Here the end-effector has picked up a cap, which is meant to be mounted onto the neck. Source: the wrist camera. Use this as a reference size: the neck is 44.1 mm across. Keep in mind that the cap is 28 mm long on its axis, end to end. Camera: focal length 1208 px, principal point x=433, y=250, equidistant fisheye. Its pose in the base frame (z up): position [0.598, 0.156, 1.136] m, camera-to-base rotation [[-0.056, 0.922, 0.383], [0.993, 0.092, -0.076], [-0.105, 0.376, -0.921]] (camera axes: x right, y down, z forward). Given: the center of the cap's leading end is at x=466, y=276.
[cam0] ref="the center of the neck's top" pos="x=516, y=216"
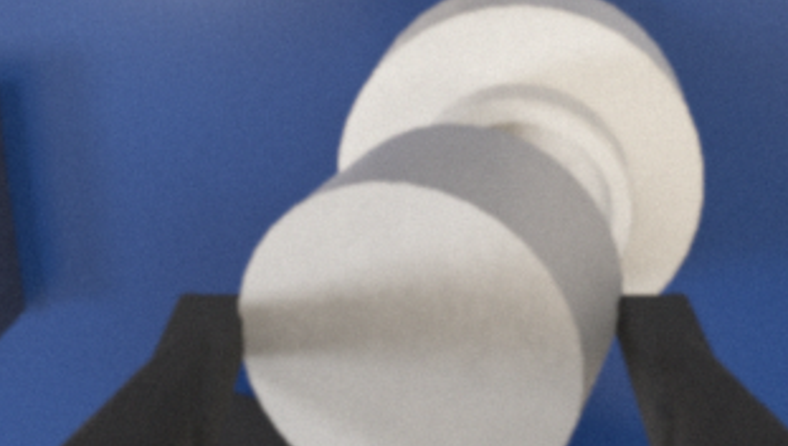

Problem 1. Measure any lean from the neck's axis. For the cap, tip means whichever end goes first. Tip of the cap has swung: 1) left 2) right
2
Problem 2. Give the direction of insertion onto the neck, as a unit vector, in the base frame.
[0.00, 0.00, -1.00]
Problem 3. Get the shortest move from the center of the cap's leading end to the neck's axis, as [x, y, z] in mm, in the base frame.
[4.0, 6.4, 0.0]
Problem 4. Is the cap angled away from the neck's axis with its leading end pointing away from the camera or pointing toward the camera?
toward
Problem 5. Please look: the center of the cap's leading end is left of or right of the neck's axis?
left
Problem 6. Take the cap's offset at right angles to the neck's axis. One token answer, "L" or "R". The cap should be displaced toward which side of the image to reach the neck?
R
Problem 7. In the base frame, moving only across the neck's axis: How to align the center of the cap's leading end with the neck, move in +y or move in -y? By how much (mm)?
+y, 6.4 mm
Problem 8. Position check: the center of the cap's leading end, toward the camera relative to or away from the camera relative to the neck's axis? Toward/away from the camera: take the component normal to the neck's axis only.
toward
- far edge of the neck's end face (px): x=499, y=318
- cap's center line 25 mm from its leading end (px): x=411, y=346
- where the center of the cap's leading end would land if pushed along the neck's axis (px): x=483, y=192
